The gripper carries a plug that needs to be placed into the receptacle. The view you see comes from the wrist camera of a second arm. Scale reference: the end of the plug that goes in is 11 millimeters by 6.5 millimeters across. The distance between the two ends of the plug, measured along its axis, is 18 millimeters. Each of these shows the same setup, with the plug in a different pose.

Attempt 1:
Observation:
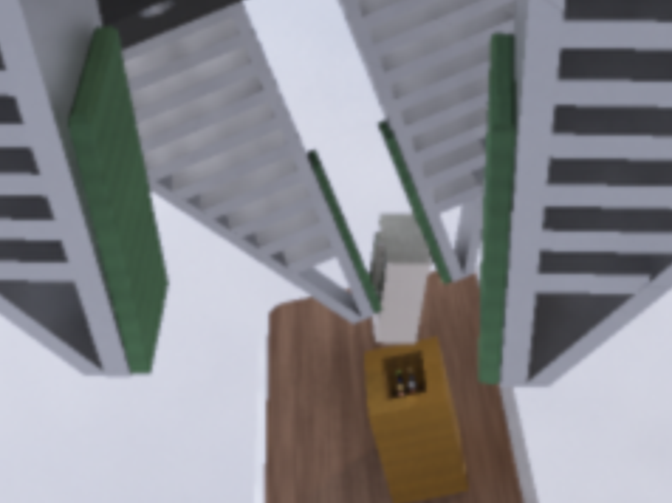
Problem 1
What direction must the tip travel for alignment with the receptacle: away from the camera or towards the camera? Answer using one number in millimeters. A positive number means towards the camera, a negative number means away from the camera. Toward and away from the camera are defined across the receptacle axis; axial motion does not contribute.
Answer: 2
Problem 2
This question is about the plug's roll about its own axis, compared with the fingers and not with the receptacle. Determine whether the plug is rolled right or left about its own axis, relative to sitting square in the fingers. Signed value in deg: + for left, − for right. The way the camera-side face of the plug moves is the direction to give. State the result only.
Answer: 11
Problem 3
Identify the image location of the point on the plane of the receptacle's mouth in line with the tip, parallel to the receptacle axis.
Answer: [404, 366]
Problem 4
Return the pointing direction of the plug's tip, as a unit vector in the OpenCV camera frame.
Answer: [-0.12, 0.78, 0.61]

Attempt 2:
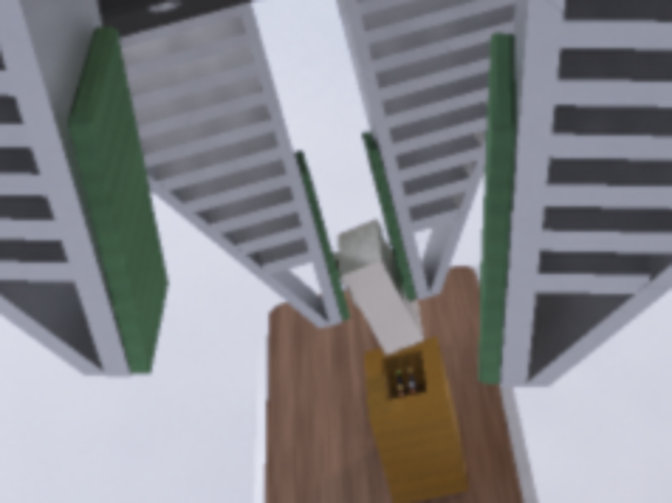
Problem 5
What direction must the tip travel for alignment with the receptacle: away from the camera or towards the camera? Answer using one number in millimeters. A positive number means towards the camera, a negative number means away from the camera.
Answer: 0
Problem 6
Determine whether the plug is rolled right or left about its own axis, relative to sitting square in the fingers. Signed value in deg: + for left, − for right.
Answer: 8
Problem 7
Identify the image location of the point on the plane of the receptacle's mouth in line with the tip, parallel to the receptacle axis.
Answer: [413, 370]
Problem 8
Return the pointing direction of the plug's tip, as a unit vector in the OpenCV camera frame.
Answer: [0.40, 0.77, 0.49]

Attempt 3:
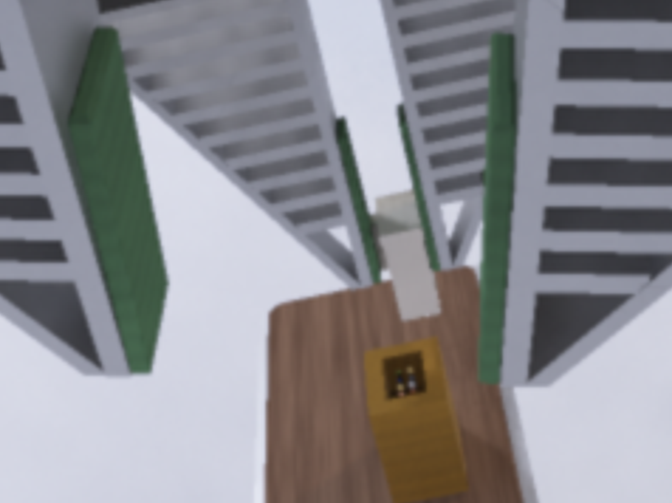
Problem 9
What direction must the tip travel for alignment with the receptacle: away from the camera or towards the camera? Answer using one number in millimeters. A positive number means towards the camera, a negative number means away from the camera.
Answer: 8
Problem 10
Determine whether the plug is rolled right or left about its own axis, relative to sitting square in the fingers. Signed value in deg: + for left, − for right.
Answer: 0
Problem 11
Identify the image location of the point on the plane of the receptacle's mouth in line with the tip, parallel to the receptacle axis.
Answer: [428, 339]
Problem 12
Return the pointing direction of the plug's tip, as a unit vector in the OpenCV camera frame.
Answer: [0.21, 0.83, 0.51]

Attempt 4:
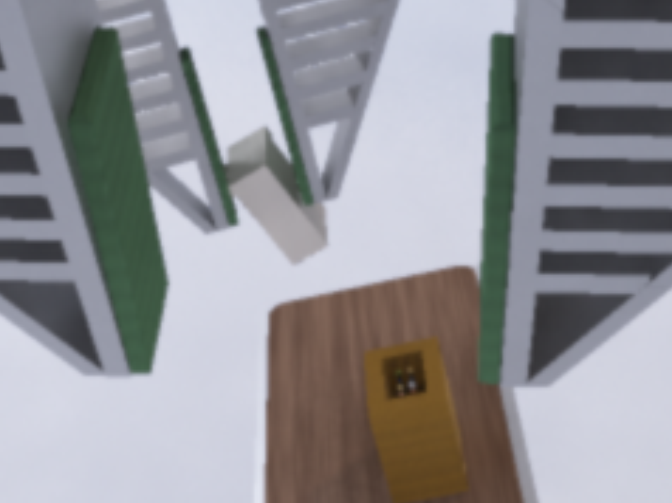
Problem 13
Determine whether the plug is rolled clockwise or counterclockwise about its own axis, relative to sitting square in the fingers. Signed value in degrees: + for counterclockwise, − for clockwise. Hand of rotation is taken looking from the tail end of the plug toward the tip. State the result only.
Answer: -8
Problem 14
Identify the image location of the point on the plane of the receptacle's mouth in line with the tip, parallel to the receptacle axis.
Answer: [352, 385]
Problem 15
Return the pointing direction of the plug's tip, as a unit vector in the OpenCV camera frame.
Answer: [0.52, 0.70, 0.48]

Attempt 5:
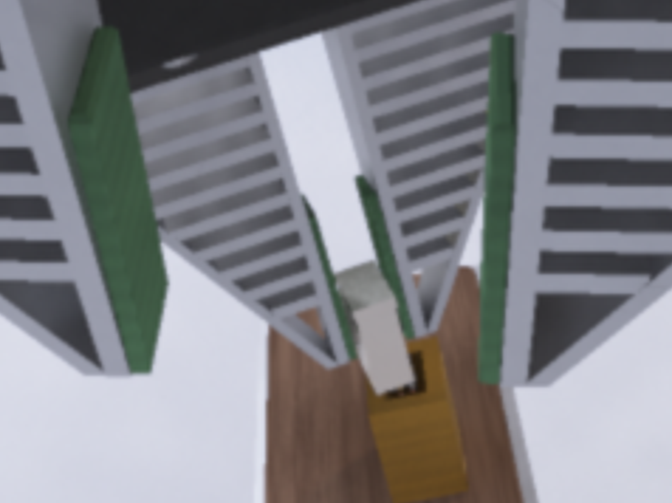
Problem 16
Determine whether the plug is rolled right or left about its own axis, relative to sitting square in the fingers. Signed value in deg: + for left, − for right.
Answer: 0
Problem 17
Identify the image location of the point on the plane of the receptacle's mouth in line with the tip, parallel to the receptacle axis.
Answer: [388, 378]
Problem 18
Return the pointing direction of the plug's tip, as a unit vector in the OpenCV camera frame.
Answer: [0.21, 0.83, 0.51]

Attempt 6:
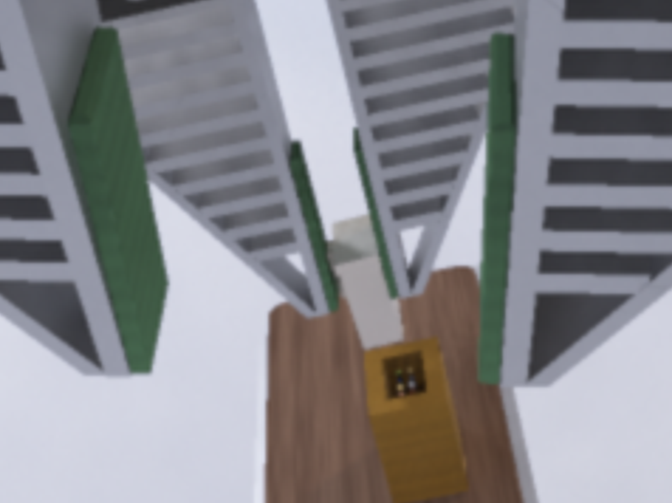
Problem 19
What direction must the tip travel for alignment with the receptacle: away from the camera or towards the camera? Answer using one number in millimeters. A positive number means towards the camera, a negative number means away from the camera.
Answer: 1
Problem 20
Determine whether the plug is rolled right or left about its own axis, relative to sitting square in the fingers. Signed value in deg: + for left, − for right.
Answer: 0
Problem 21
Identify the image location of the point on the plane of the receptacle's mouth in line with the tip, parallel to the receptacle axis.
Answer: [394, 373]
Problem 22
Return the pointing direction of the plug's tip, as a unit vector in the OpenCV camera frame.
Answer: [0.24, 0.82, 0.52]

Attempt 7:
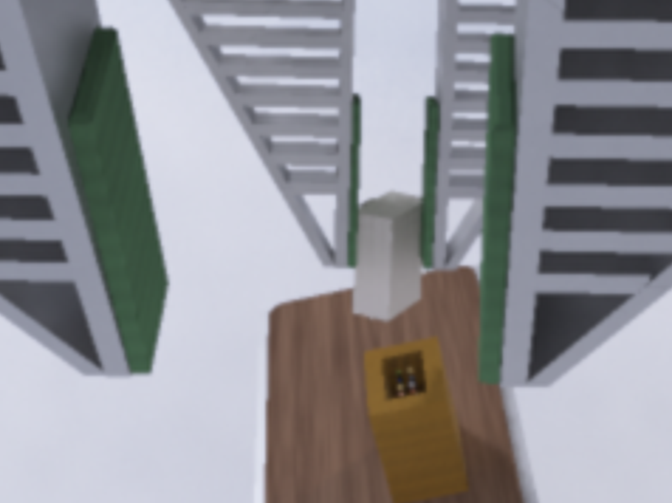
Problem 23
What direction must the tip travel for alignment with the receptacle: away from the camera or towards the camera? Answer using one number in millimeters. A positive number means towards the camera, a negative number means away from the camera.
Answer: 2
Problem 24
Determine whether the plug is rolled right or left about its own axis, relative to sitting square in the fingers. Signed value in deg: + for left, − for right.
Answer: 31
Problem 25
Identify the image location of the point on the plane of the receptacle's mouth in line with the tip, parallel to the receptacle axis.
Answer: [403, 368]
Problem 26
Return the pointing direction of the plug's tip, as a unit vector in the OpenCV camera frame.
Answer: [-0.04, 0.94, 0.33]

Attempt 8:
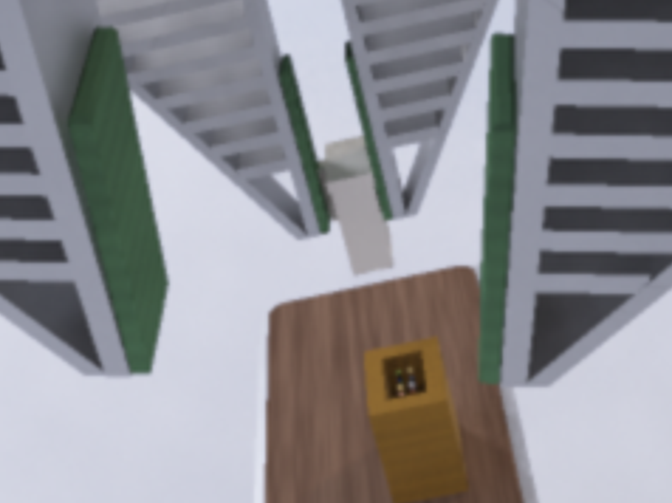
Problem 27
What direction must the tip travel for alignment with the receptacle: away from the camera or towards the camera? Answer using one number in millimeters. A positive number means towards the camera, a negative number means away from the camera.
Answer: 0
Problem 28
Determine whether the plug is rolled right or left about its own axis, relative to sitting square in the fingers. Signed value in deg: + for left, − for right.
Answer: 0
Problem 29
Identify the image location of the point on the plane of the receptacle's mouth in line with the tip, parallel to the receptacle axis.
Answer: [403, 375]
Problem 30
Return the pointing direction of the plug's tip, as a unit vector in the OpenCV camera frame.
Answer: [0.21, 0.83, 0.51]
